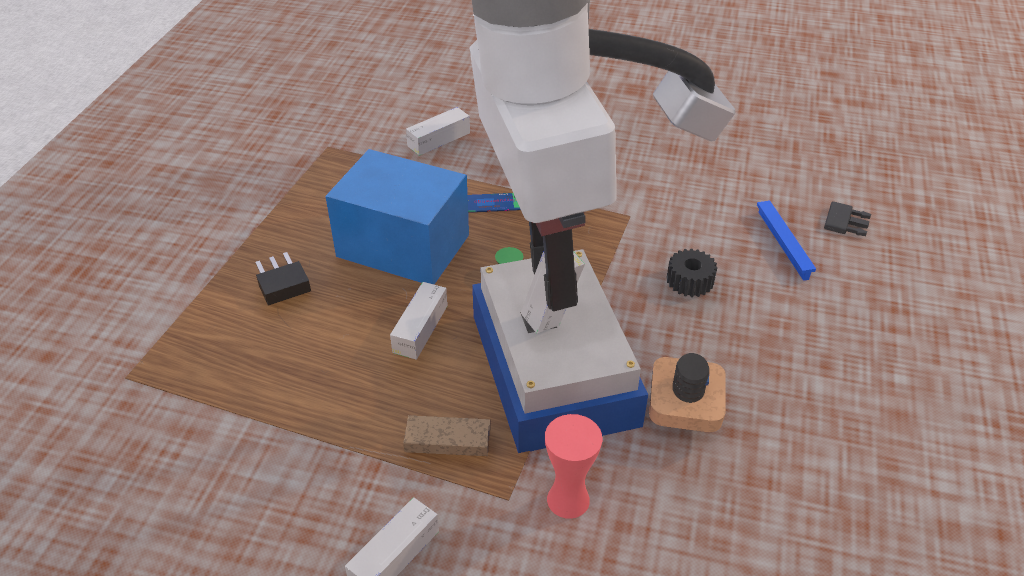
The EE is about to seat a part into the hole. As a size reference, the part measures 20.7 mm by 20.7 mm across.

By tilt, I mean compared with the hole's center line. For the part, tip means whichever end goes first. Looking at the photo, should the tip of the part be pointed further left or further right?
It should be pointed further right.
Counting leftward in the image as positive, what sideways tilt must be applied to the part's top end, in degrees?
14°
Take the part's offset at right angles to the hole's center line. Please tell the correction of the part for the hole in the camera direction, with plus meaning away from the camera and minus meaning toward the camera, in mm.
+3.0 mm
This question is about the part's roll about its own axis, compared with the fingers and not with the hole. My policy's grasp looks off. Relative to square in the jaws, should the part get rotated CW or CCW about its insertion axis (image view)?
CW
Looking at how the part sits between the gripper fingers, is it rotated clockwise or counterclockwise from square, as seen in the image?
Counterclockwise
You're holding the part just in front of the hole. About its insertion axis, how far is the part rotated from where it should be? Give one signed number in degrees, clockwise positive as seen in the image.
-20°
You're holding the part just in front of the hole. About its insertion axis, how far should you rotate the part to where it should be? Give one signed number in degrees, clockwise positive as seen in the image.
+20°
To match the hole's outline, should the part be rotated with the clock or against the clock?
with
